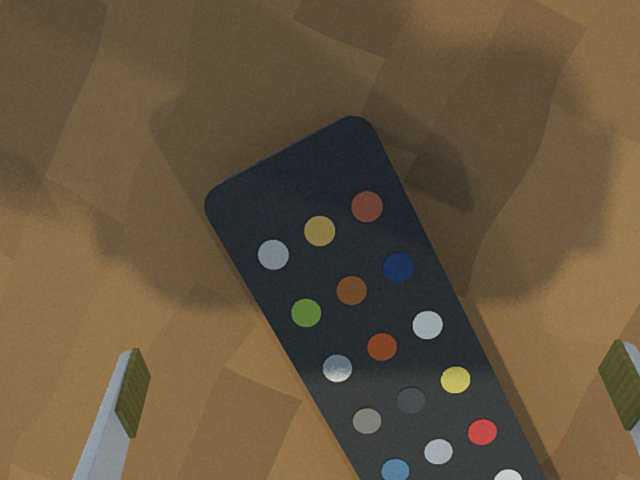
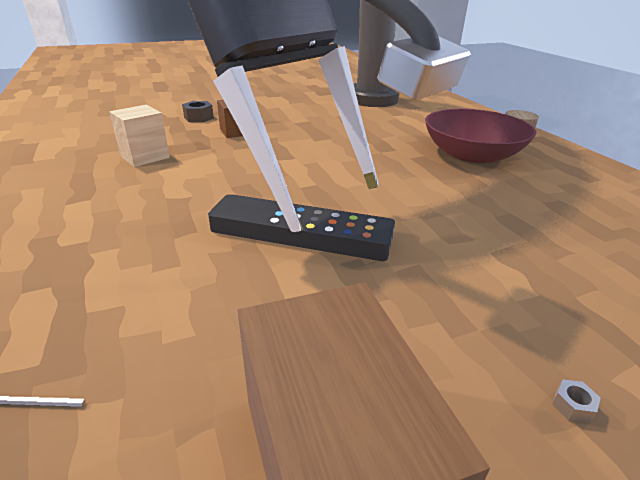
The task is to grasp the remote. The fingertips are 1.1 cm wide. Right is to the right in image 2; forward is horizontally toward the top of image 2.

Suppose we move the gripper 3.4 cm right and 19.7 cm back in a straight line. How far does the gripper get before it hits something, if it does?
About 11.2 cm
